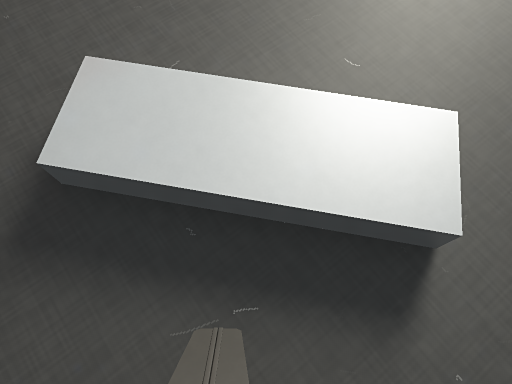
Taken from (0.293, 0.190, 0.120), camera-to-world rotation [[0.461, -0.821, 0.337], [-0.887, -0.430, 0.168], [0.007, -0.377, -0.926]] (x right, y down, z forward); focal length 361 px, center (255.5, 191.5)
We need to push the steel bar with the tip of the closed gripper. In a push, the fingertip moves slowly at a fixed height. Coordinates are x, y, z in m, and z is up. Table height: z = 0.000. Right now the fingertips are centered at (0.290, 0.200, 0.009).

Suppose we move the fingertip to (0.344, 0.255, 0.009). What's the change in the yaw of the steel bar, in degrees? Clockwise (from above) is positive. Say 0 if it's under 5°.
23
